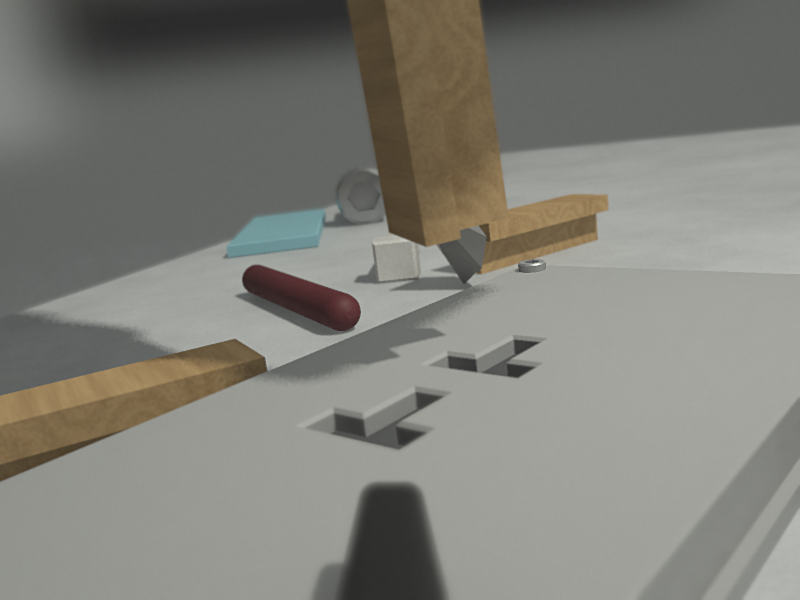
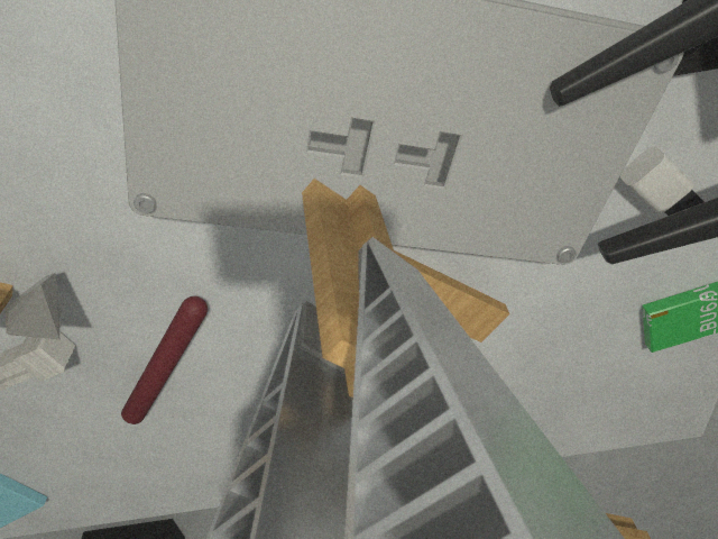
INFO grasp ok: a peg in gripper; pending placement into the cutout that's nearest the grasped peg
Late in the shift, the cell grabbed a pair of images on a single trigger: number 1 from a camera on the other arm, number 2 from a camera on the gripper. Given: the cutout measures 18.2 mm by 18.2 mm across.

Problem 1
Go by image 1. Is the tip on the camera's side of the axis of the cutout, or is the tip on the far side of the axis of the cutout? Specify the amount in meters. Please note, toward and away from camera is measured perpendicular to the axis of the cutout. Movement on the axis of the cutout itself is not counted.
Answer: 0.0059 m to the far side

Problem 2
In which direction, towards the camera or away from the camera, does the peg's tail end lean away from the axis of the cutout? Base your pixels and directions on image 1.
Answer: Towards

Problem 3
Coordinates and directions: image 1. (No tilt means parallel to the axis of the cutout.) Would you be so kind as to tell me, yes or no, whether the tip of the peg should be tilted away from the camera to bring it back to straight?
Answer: No

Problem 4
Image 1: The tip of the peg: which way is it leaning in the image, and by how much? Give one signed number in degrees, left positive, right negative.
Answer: -3°

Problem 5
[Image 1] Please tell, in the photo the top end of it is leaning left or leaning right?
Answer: left

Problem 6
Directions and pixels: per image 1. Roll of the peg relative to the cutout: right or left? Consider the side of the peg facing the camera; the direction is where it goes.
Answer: Left

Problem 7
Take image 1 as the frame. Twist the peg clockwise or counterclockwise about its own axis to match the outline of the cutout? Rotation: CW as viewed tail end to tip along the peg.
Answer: Counterclockwise

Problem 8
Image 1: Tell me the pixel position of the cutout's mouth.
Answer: [499, 352]

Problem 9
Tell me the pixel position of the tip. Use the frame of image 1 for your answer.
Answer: [454, 227]

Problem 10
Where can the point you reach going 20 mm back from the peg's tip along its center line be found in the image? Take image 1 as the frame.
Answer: [436, 108]

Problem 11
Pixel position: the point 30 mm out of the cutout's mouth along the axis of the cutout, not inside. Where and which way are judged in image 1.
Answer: [482, 174]

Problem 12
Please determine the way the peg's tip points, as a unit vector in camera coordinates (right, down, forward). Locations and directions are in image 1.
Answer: [0.17, 0.95, 0.28]

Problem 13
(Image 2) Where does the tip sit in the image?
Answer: [332, 201]

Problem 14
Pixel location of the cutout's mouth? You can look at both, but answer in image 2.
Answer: [338, 146]

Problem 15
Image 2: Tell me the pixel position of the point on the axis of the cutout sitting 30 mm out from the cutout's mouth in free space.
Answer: [344, 193]

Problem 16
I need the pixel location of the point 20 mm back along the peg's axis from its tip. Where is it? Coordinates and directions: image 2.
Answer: [340, 241]

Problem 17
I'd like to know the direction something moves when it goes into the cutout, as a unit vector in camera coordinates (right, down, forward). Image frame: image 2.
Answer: [-0.08, -0.60, 0.79]

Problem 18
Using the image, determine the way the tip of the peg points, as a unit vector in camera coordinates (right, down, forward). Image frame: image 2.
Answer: [-0.15, -0.61, 0.77]

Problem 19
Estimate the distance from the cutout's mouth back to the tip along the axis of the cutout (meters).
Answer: 0.0211

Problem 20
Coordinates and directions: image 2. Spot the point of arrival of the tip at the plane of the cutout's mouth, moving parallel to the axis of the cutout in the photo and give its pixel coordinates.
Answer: [330, 168]

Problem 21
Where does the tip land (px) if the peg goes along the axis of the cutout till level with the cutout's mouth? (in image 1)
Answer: [467, 345]

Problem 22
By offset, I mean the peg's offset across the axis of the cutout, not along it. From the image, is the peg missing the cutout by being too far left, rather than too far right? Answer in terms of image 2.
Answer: Yes

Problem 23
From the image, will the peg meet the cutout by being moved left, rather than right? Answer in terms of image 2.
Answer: No
